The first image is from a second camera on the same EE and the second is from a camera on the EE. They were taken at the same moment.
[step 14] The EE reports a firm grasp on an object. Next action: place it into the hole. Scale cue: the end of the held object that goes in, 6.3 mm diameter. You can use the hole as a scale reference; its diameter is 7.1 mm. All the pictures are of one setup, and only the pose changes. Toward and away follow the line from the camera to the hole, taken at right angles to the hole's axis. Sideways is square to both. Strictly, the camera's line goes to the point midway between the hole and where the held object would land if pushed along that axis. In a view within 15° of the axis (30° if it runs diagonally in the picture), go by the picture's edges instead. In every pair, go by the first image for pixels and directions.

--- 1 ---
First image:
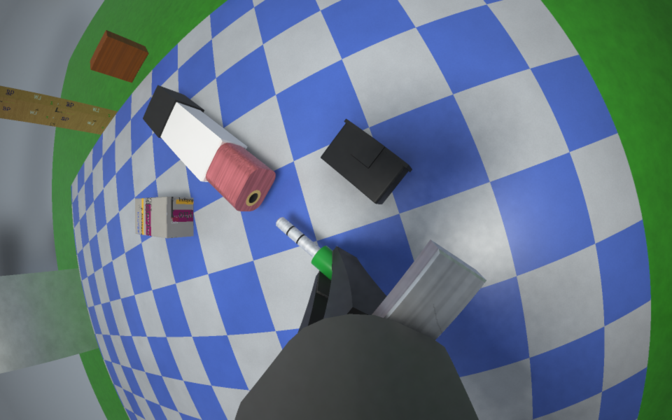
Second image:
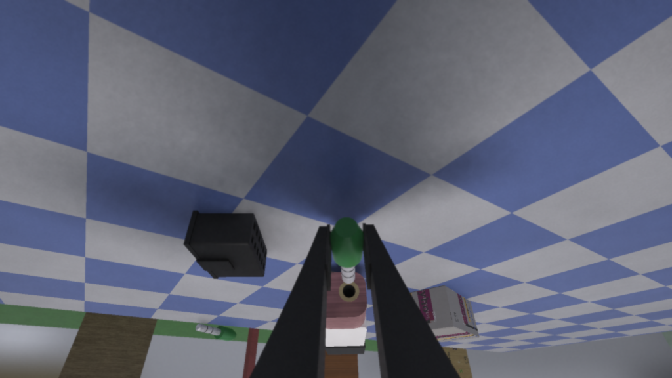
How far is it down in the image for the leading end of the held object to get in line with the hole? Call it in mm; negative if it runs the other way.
0

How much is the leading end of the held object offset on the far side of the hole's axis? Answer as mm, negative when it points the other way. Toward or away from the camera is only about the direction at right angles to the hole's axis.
0
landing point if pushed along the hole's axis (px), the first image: (253, 198)

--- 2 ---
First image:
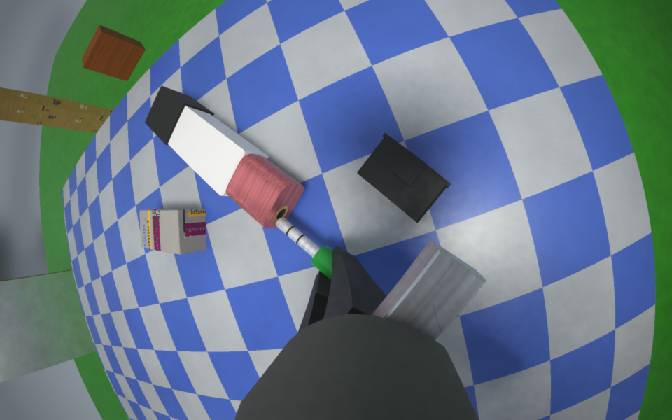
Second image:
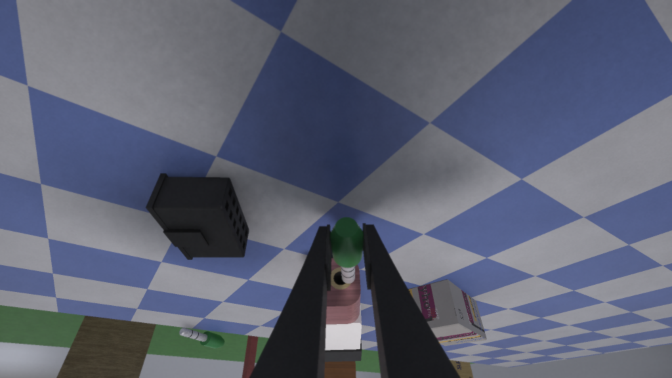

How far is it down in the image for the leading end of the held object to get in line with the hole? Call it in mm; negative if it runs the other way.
-4
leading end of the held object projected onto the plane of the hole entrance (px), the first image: (277, 219)

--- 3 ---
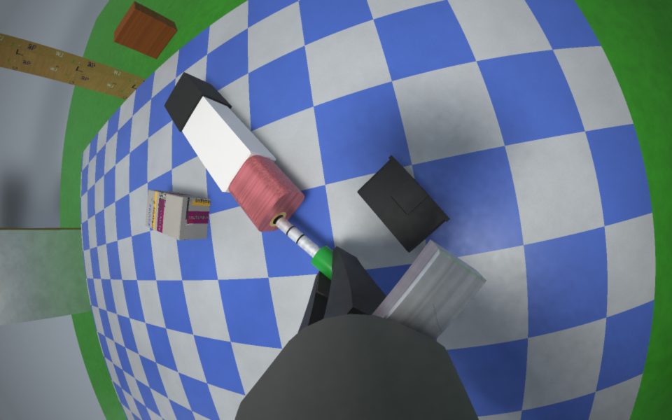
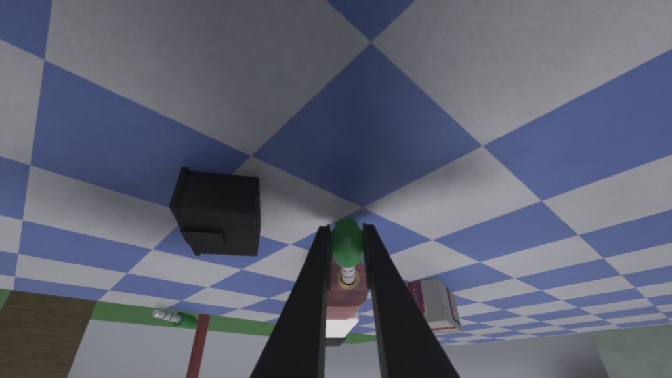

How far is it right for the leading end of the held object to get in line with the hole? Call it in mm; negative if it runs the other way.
0

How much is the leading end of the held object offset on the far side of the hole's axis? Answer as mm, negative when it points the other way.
0
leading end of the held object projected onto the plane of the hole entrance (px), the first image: (277, 219)

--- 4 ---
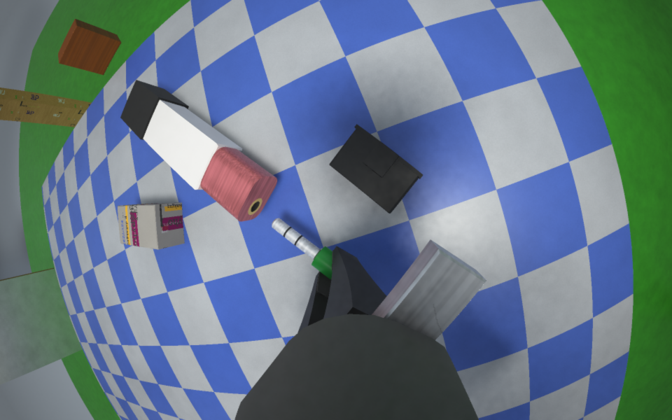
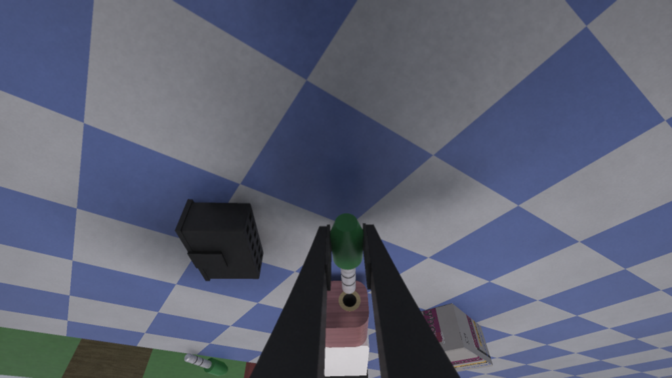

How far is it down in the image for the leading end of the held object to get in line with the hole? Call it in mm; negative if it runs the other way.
0

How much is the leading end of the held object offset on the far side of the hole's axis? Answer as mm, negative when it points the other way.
0
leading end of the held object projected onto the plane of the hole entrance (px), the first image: (255, 206)

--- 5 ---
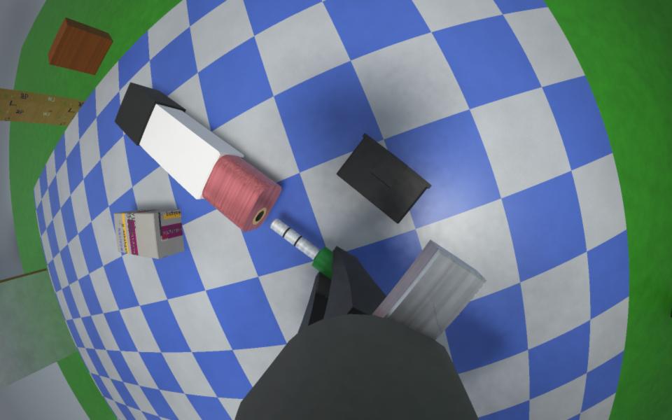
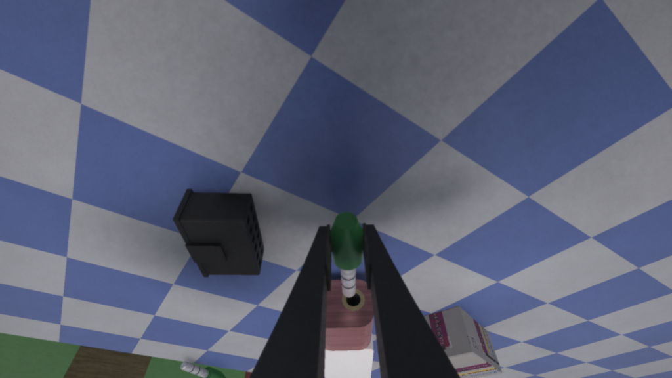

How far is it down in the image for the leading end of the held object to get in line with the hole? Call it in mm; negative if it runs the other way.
+2

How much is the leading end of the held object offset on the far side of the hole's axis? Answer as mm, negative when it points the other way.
-1
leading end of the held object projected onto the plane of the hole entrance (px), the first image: (261, 213)
